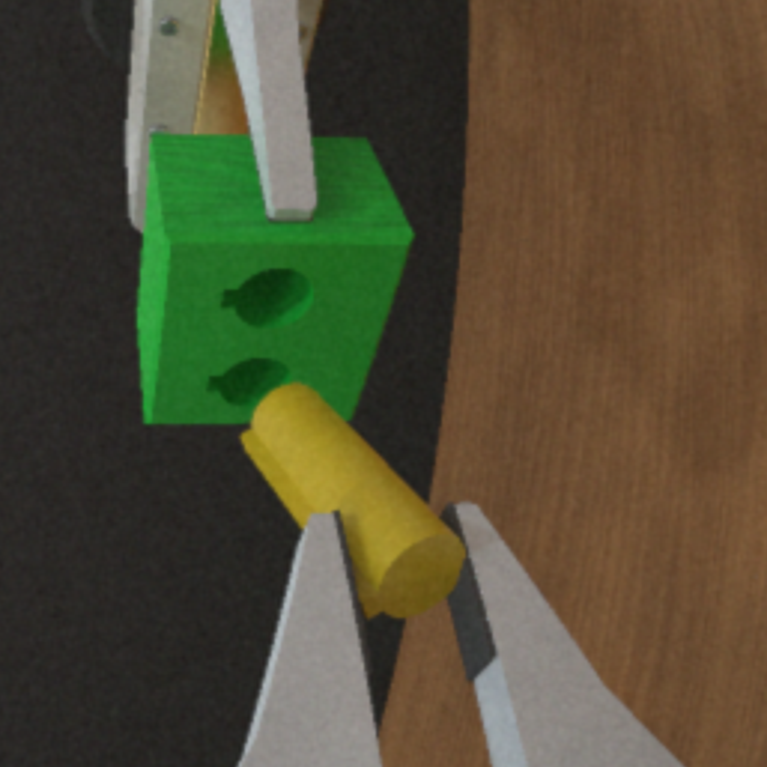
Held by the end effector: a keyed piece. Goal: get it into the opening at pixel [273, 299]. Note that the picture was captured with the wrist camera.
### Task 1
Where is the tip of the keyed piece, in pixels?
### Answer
(287, 419)
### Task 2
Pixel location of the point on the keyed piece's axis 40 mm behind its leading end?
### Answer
(399, 549)
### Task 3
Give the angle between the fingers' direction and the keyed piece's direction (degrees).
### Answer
25°
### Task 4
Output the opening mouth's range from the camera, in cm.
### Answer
15.4 cm
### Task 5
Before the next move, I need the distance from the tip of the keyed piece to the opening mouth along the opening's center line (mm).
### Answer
18 mm
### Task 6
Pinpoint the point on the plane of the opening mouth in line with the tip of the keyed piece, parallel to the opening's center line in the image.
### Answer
(272, 346)
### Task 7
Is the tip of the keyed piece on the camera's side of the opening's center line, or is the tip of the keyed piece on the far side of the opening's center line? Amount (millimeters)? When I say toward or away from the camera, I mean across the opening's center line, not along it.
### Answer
far side, 12 mm
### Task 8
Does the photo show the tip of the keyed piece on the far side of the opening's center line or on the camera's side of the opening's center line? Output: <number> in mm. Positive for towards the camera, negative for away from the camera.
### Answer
-12
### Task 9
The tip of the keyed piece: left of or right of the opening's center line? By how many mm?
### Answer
left, 2 mm
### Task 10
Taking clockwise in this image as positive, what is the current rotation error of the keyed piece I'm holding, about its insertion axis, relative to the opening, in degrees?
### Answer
-23°
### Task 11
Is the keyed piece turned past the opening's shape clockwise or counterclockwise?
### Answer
counterclockwise
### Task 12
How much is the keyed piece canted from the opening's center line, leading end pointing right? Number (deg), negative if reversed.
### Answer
-17
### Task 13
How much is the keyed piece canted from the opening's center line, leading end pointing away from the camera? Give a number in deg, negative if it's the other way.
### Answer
19
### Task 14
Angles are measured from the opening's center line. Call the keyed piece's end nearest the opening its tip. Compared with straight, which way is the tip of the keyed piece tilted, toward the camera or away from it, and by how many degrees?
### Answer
Away from the camera, 19°
